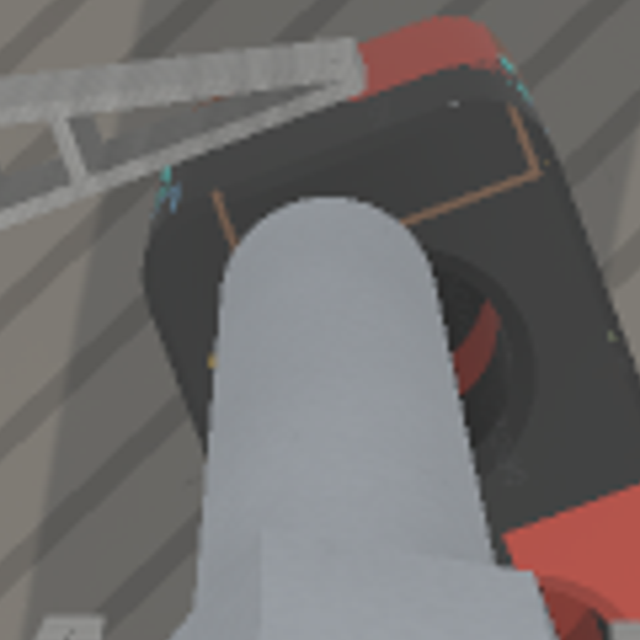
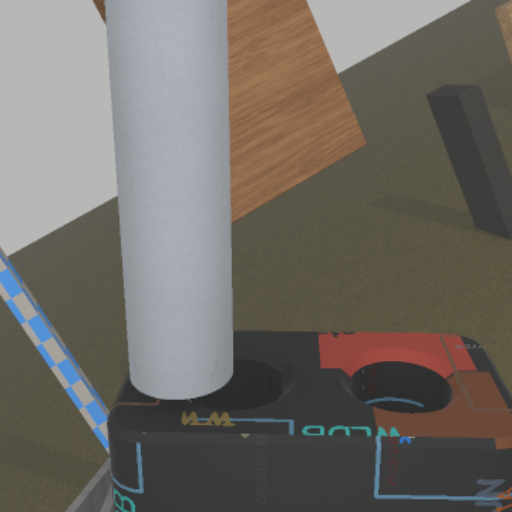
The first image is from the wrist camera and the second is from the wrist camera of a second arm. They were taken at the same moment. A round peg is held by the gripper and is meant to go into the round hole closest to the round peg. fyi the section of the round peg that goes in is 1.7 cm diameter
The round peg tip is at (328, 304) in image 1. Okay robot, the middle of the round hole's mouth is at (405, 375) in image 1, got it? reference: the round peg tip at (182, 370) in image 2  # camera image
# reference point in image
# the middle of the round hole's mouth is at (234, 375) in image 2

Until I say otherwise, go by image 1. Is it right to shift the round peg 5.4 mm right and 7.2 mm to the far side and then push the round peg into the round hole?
Yes. It's already straight, so go ahead.
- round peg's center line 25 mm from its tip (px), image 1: (335, 409)
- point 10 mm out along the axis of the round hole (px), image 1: (411, 417)
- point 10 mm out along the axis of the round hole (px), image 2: (233, 322)
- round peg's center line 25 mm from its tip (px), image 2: (176, 227)
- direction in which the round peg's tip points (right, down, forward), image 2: [0.00, 0.96, 0.29]
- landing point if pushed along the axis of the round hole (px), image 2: (182, 385)
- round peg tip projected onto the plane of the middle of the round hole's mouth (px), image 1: (328, 293)
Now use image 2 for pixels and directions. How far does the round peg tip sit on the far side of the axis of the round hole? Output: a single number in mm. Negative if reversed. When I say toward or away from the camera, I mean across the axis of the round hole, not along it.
-2.3
